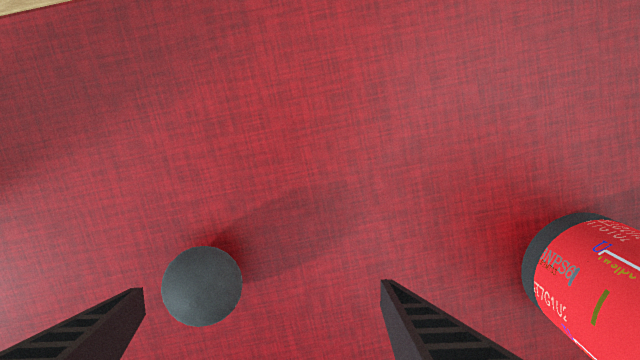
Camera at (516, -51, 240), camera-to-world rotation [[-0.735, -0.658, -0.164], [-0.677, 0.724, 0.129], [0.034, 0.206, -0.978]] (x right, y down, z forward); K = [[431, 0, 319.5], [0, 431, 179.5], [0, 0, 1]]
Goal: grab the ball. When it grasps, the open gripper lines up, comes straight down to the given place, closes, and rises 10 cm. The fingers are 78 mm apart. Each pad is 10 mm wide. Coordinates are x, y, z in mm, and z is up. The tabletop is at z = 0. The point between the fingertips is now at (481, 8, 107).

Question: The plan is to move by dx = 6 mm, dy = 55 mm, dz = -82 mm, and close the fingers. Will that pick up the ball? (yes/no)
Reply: yes

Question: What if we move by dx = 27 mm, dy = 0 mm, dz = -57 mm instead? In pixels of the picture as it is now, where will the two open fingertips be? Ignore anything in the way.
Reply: (142, 203) and (317, 198)

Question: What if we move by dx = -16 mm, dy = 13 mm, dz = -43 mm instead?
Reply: (189, 296) and (368, 290)
